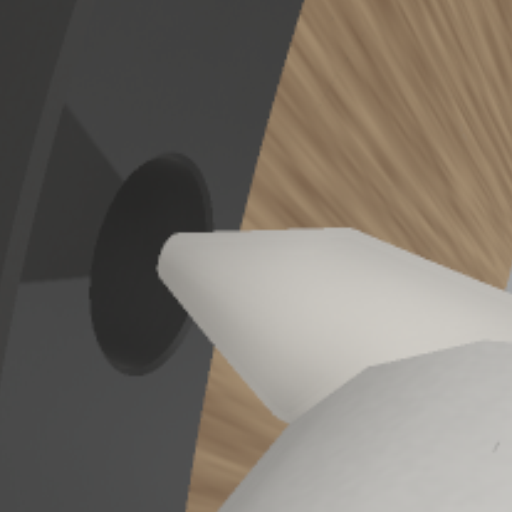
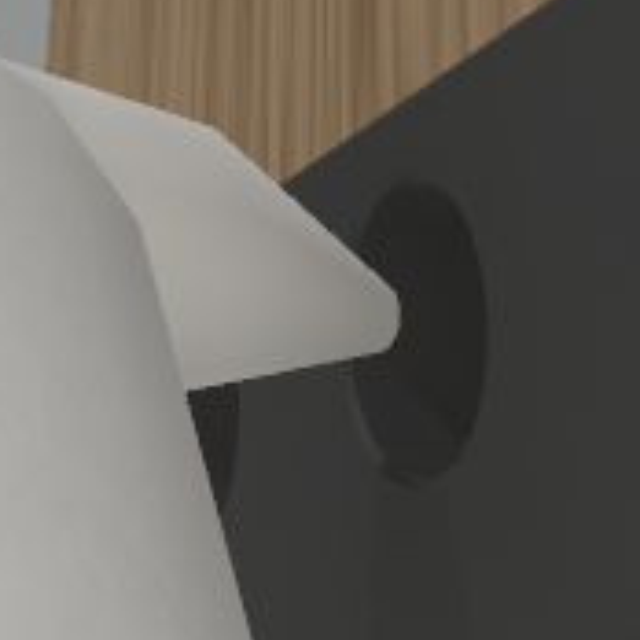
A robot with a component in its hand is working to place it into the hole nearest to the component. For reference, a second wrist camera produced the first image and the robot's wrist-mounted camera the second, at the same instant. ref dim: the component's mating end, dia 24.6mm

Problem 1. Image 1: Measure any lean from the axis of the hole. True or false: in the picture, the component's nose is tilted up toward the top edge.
True

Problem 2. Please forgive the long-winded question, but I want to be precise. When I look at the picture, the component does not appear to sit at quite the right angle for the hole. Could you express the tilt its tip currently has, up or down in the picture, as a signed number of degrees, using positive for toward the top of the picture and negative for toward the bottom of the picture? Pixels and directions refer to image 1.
+8°

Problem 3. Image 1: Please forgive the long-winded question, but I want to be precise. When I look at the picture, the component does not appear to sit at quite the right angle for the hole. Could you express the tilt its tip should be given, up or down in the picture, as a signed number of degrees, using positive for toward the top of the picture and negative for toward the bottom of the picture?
-8°

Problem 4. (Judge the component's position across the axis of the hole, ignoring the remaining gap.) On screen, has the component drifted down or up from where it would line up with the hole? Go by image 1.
Up

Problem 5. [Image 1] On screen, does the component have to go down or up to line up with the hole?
Down

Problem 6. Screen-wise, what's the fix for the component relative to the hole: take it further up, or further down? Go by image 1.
Take it further down on the screen.

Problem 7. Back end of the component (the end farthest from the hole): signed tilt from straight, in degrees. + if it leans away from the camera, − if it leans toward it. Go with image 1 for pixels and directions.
4°

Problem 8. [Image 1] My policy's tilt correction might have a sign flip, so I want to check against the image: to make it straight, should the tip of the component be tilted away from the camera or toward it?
The tip should be tilted away from the camera.

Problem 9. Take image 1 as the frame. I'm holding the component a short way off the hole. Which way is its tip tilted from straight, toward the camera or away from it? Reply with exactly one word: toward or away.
toward
